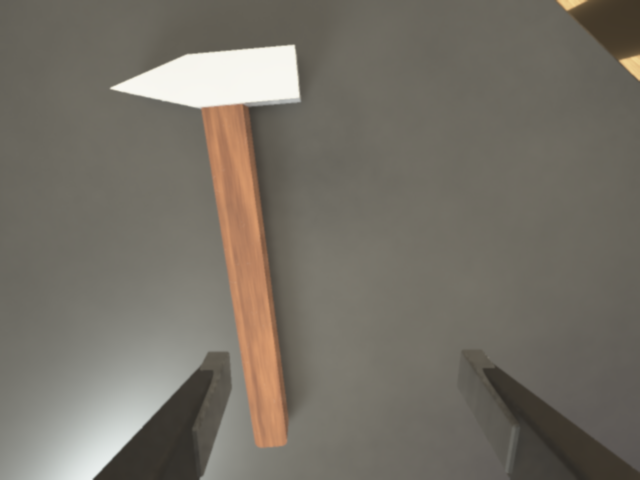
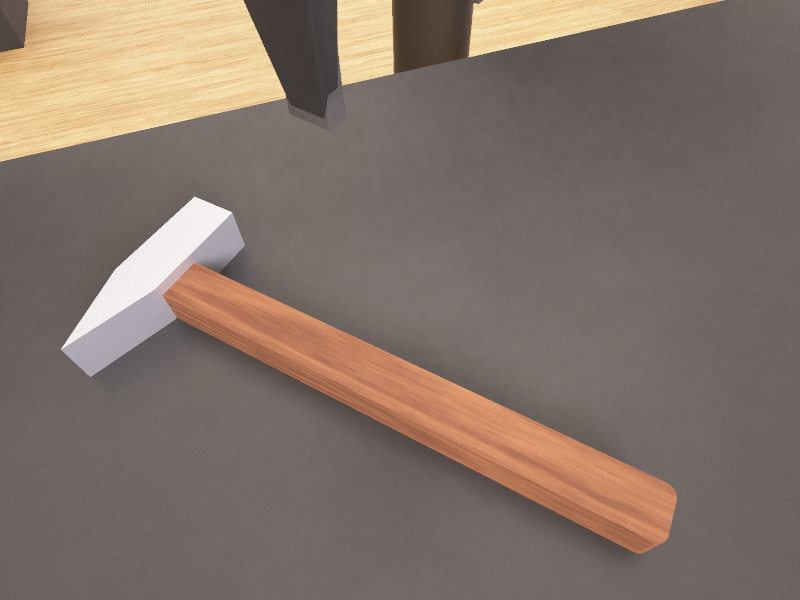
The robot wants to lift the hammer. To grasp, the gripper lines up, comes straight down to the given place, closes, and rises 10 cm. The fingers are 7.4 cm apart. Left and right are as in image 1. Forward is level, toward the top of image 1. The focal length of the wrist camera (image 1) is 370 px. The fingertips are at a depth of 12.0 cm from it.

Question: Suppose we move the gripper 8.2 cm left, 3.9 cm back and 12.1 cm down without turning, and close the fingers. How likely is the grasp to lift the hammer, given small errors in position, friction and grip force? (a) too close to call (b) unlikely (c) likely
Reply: b

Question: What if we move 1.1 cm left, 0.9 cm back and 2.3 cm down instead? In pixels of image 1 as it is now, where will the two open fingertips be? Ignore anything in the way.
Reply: (216, 355) and (405, 354)

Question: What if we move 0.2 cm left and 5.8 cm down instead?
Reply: (254, 296) and (409, 295)

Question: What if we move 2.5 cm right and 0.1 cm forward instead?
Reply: (306, 367) and (532, 366)

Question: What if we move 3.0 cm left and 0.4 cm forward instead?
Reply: (136, 360) and (367, 358)
